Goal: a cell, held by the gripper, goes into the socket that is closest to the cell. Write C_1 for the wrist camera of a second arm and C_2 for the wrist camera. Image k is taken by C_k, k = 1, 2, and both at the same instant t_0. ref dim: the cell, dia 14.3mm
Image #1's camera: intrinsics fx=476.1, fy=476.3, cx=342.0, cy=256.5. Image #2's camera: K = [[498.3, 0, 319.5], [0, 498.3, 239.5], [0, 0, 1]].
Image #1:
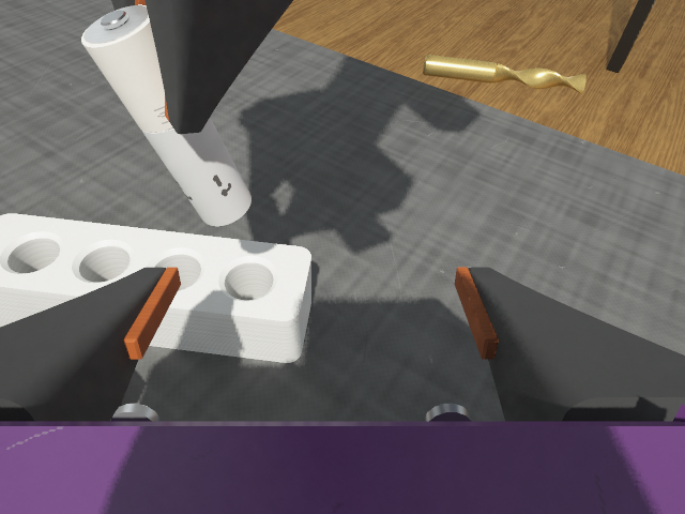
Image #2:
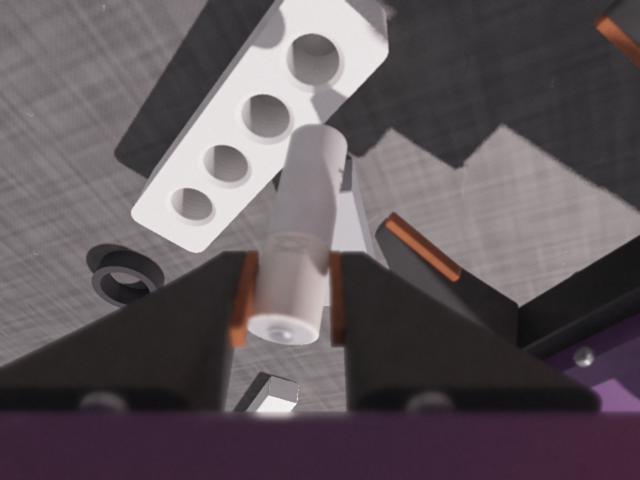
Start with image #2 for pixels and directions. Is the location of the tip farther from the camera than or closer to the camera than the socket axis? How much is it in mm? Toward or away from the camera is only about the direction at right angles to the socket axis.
Farther, 3.6 mm

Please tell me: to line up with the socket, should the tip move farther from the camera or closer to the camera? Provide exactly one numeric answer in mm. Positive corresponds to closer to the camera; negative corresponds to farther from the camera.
3.6

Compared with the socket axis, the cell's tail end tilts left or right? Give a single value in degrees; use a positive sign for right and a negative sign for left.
-2

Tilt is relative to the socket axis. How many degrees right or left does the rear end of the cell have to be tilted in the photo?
2° right.

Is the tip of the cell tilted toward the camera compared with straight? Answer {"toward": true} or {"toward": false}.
{"toward": true}

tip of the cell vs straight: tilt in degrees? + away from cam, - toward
-16°

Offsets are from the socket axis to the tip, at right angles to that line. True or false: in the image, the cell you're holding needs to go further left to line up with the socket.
True

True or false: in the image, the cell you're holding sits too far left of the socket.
False
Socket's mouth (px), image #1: (248, 277)
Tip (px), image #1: (226, 206)
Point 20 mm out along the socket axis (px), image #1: (241, 235)
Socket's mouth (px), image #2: (312, 62)
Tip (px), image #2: (318, 143)
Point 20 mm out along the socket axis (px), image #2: (306, 94)
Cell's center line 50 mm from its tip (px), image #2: (282, 332)
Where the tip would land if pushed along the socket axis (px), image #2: (326, 77)
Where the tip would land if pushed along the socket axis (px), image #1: (242, 291)
